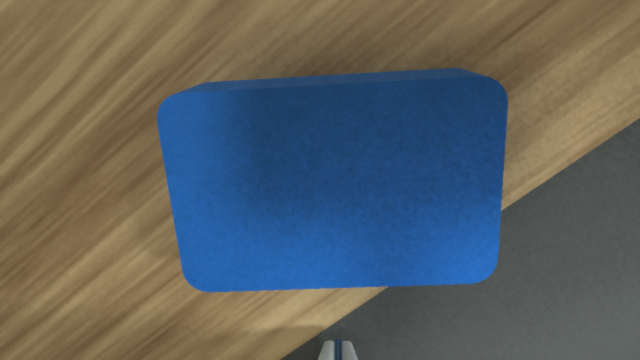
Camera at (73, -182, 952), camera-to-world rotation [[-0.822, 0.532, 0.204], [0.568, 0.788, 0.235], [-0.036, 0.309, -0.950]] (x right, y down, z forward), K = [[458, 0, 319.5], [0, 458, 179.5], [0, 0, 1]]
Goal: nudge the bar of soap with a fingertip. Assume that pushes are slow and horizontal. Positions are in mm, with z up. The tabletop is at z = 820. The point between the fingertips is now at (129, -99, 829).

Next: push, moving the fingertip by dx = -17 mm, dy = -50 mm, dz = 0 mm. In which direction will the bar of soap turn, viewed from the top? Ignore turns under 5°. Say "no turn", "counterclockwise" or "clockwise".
clockwise

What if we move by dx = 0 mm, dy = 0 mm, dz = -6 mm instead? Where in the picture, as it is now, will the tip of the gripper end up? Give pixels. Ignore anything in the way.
(337, 345)

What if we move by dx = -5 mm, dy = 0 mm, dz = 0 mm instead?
(350, 351)
